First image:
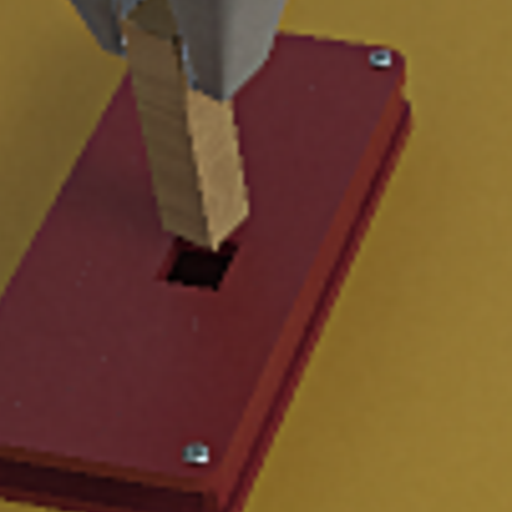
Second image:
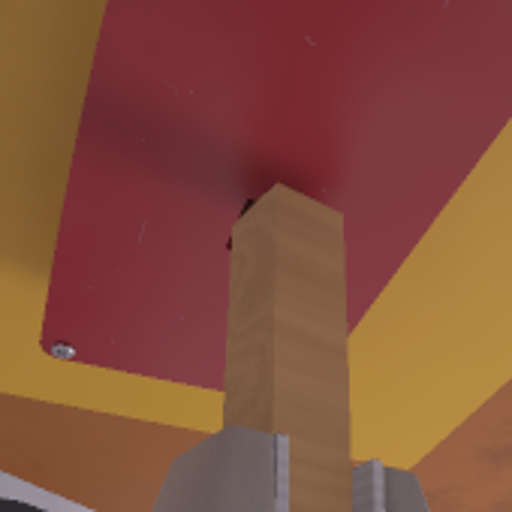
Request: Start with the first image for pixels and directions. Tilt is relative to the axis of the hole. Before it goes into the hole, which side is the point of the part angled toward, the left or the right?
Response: It's angled toward the left.
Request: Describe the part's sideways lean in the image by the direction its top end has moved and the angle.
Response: Right, 2°
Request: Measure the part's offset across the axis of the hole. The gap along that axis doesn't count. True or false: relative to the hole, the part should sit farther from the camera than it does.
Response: False
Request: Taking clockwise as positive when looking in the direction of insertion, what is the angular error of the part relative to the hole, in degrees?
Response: 16°
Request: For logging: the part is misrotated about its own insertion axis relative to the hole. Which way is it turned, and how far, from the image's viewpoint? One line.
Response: clockwise 16 degrees
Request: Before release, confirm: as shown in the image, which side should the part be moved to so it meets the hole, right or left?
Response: Left
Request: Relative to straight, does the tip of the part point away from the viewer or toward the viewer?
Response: away
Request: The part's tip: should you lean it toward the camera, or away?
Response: toward
